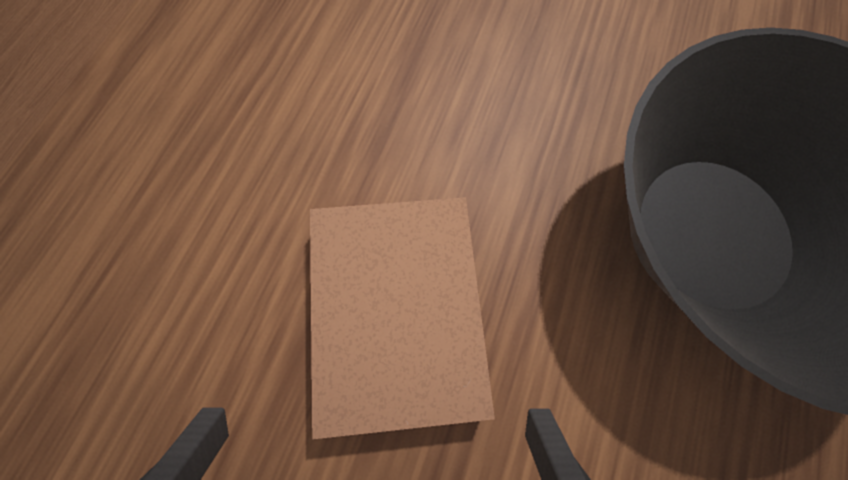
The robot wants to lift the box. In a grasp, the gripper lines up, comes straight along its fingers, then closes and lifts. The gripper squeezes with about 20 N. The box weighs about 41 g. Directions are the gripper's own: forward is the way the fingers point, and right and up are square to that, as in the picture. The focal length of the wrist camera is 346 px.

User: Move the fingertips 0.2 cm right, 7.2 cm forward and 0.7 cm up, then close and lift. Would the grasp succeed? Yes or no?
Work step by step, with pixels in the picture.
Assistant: Open fingertips: (304, 298) and (486, 300)
Their height above the table: 0.7 cm
Way in: clear.
The fingers overlap it by 1.9 cm from their tips.
Width at the pads: 7.8 cm
Once gripped, the pads press on it about 5° from head-on.
Weight: about 41 g
Center of mass: (397, 308)
The pads can hold that.
Answer: Yes
